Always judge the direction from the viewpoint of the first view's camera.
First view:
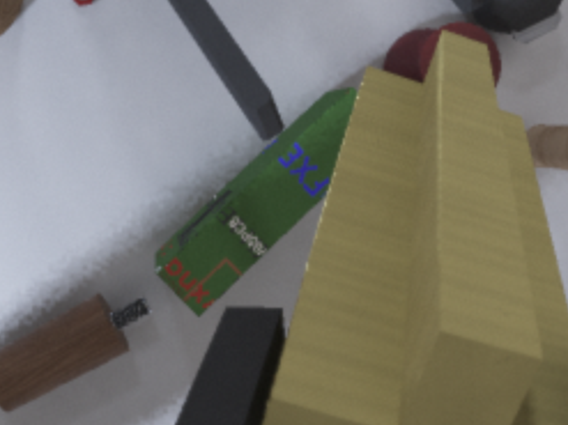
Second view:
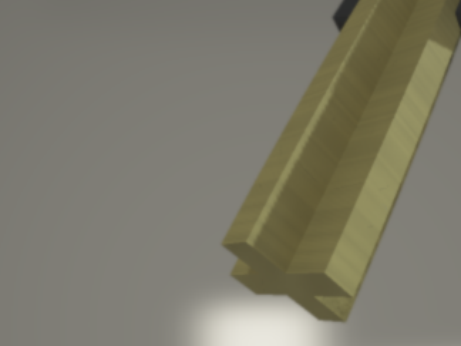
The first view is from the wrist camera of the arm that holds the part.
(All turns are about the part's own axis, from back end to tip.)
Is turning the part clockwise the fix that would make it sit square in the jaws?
no
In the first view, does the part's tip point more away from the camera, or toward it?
away
